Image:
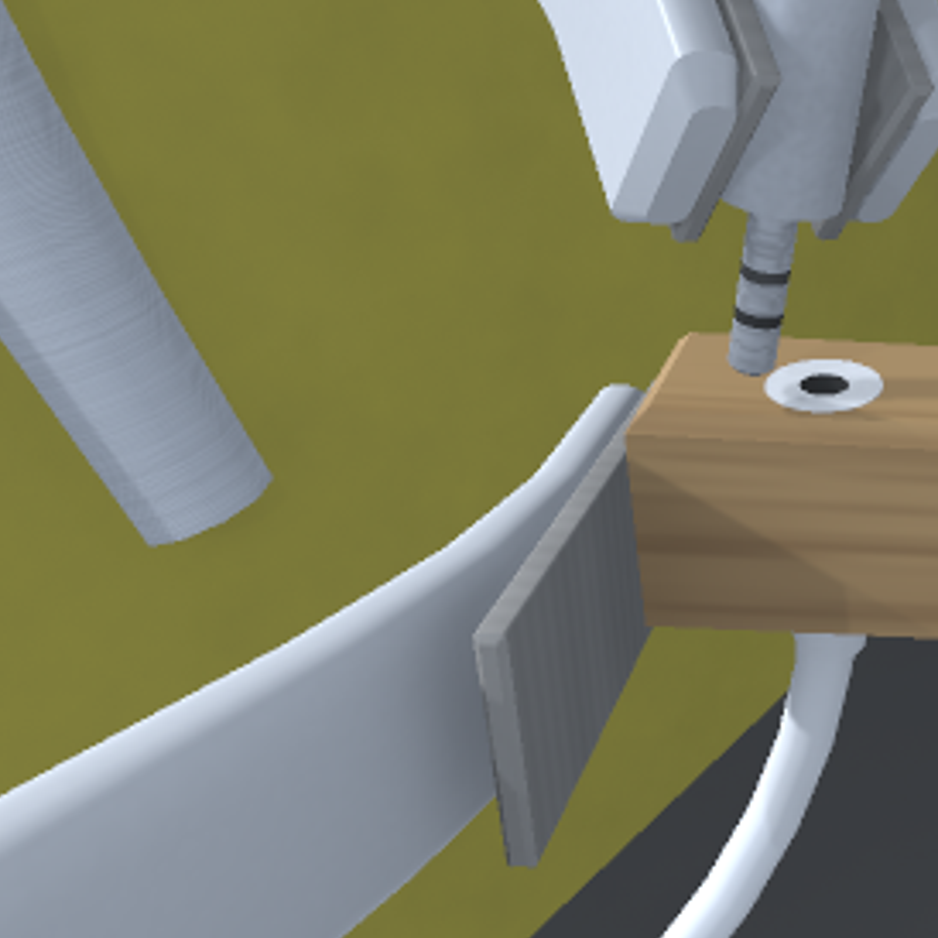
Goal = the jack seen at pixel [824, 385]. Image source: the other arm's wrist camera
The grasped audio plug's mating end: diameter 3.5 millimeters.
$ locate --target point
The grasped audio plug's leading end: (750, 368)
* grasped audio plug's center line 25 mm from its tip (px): (800, 39)
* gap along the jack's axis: 2 mm
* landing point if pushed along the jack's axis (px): (752, 393)
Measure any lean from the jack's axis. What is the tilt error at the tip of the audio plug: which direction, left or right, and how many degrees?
Left, 10°
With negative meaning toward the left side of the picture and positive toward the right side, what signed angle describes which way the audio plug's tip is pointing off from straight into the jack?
-10°
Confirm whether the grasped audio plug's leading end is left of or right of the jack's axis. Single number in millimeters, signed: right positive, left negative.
-5
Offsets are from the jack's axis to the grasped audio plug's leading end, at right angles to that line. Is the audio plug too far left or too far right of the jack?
left
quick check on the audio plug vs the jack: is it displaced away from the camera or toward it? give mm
toward the camera, 1 mm
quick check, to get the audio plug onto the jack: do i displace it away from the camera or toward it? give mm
away from the camera, 1 mm
